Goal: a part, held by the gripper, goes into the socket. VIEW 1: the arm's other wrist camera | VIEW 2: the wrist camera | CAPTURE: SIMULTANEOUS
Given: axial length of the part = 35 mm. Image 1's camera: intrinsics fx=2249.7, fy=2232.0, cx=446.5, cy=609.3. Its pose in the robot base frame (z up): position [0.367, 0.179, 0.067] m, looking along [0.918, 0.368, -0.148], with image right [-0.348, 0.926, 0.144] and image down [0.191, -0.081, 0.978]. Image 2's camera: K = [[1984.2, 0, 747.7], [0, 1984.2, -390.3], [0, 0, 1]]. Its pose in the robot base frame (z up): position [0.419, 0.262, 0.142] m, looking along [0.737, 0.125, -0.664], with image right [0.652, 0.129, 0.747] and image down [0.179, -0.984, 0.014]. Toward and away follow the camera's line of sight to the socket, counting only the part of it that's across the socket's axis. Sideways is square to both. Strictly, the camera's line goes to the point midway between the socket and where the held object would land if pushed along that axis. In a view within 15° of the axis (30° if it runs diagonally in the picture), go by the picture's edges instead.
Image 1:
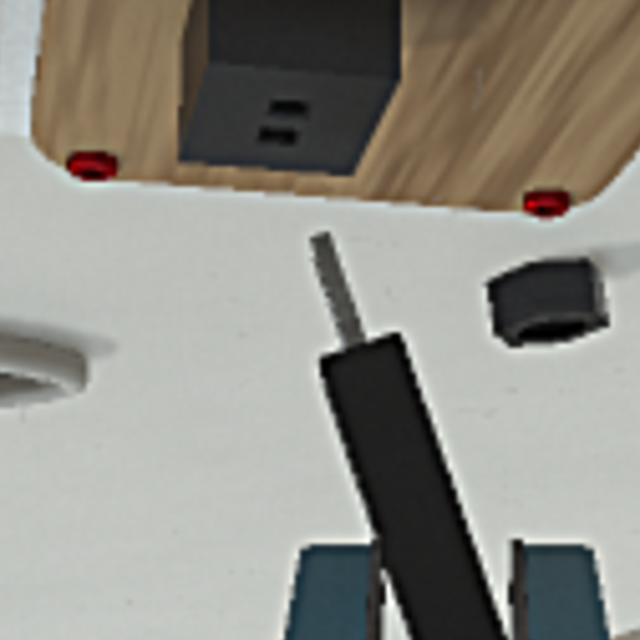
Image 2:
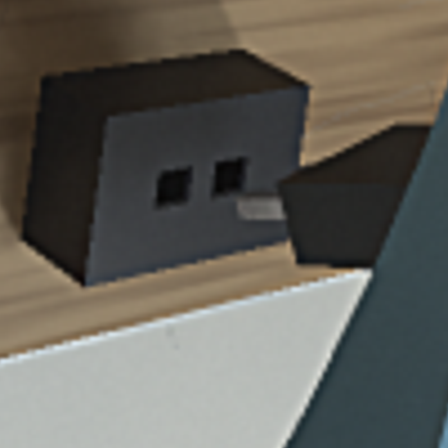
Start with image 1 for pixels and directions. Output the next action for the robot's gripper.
Swing the part's rear end 19.0° left and 3.1° towards the camera, pivoting on its tip. Twist it 13.0° clockwise, as seen from its rear end. Shift the part 2.7 mm left. Then slide it straight in.
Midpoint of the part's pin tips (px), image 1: [320, 246]
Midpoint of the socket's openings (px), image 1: [284, 123]
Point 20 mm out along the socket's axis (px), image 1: [281, 388]
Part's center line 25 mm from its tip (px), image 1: [433, 570]
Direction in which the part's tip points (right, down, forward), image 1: [-0.32, -0.94, 0.10]
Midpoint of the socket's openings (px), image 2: [202, 182]
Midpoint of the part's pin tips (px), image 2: [273, 190]
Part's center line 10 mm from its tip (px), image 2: [354, 192]
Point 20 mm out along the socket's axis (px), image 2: [354, 279]
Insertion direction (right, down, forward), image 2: [-0.73, -0.16, 0.66]
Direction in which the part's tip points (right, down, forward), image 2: [-0.74, 0.17, 0.65]
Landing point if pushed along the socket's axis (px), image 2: [206, 149]
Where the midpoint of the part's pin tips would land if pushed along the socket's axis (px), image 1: [321, 126]
